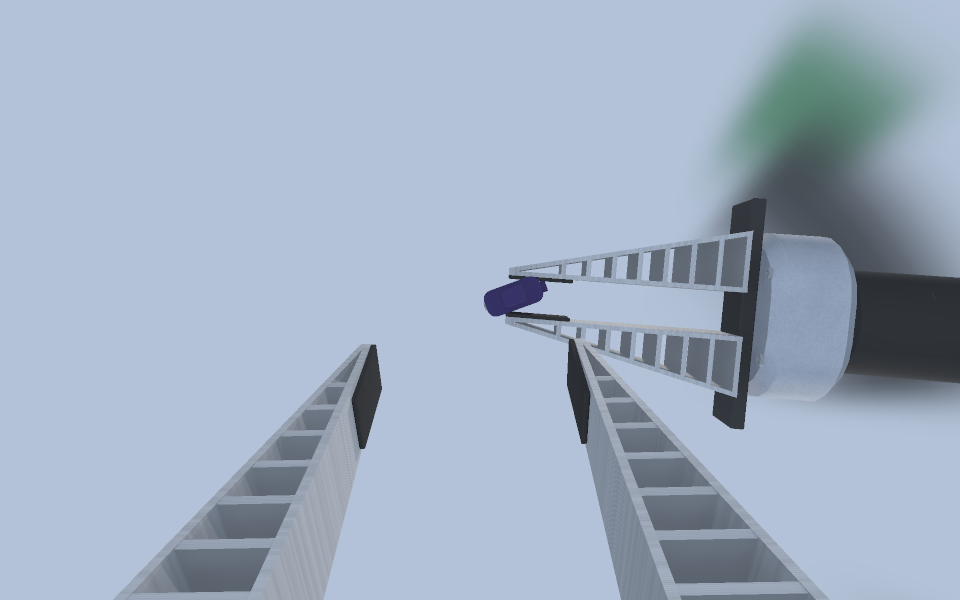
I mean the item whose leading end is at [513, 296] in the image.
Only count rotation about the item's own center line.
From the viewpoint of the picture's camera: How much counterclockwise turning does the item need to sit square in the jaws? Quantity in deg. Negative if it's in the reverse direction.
-24
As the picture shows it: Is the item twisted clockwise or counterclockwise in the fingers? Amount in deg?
Counterclockwise, 24 deg
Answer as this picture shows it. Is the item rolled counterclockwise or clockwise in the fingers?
Counterclockwise
